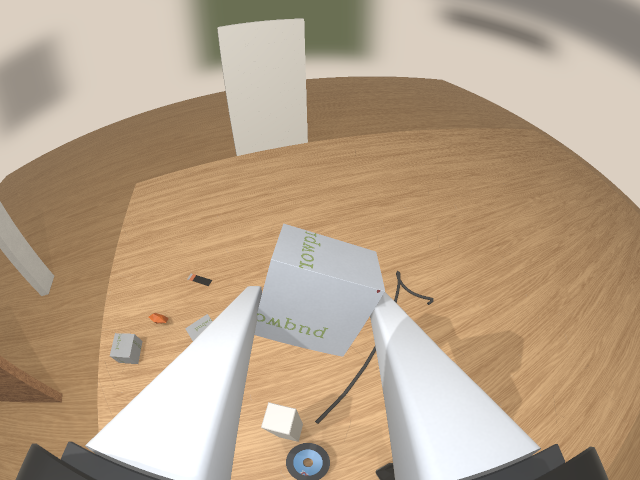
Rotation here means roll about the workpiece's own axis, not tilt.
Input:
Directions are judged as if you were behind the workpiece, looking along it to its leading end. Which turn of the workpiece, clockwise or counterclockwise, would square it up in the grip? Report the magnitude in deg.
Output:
Counterclockwise, 17.1°
